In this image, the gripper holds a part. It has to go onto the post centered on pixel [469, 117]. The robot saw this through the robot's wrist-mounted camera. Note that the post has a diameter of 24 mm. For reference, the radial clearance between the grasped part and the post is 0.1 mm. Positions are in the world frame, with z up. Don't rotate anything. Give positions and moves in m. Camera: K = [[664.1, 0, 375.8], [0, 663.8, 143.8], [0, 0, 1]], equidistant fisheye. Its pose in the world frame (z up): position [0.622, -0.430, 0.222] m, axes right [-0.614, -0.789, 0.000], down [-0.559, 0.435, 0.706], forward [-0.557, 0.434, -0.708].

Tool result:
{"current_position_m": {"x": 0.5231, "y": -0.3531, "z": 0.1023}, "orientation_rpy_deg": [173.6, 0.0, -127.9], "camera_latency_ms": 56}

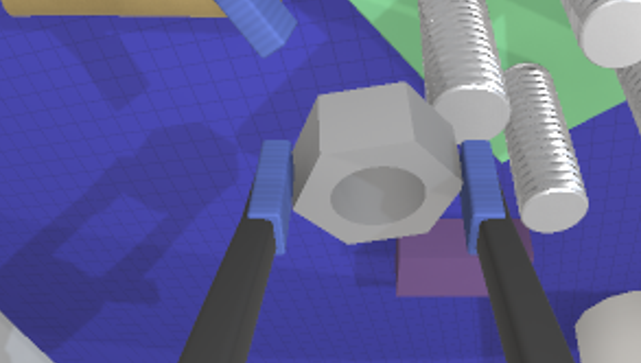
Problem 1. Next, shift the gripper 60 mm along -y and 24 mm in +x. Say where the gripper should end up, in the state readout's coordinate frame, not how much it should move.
{"x": 0.5471, "y": -0.4131, "z": 0.1023}

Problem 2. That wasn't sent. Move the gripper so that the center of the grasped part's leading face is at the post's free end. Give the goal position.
{"x": 0.5077, "y": -0.3757, "z": 0.0959}
